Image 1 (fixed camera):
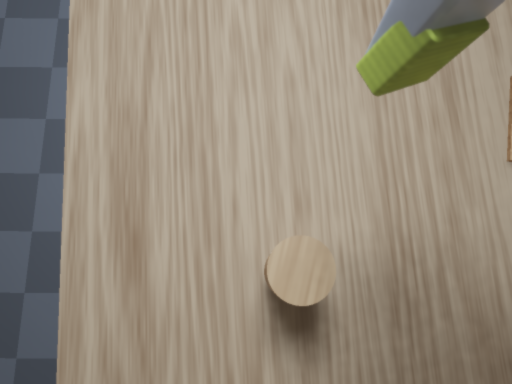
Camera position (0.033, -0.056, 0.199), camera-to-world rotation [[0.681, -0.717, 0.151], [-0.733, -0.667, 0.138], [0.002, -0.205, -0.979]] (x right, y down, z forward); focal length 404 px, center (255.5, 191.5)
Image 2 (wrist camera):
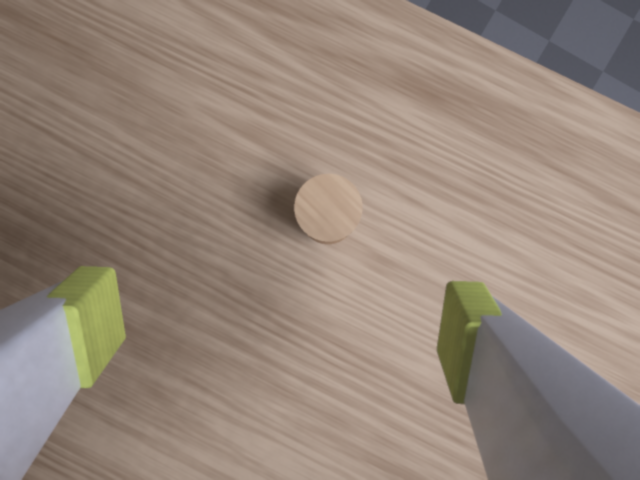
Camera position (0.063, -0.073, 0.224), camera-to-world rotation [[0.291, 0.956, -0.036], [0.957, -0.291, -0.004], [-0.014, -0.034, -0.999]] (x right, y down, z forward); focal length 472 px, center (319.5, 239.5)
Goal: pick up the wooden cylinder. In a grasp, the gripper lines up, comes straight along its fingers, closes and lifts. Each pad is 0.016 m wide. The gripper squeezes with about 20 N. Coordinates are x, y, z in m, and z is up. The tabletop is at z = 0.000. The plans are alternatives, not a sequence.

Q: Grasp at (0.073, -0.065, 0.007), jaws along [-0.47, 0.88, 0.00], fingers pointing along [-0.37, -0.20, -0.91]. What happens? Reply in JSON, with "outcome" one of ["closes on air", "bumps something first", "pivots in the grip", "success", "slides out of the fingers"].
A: {"outcome": "closes on air"}

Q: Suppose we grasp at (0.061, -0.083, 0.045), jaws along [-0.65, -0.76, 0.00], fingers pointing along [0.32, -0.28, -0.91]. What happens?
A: A finger catches its edge, and pushes it aside.
